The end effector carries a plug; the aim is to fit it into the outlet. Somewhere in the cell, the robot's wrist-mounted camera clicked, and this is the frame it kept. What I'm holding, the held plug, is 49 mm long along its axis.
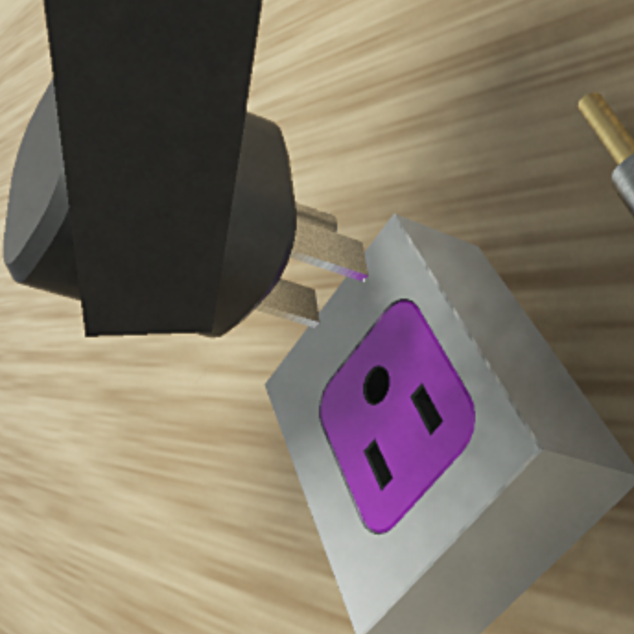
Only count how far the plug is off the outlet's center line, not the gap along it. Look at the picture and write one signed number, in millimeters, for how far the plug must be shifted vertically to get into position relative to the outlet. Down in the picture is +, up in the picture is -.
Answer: +20 mm
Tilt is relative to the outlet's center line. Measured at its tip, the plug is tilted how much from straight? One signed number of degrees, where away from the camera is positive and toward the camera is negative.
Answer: -5°
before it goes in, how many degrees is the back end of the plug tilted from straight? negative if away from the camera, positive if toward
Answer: -5°
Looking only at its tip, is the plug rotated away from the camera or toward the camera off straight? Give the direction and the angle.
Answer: Toward the camera, 5°
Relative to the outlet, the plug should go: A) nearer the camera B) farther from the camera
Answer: A
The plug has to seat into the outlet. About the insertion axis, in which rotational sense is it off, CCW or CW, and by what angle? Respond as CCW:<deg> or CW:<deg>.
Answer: CW:15
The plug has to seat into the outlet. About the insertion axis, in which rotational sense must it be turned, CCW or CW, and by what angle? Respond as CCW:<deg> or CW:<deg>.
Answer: CCW:15
